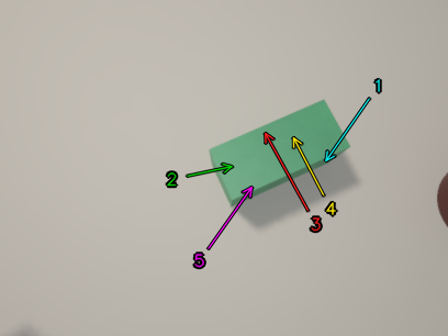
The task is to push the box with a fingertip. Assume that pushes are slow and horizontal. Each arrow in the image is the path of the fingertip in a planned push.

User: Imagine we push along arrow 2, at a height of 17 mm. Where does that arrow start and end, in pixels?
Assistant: From (187, 176) to (231, 166)

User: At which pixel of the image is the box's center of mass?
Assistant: (274, 156)

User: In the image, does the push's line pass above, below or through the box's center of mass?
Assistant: Through it

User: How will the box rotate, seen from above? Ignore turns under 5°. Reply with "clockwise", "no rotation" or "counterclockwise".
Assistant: no rotation
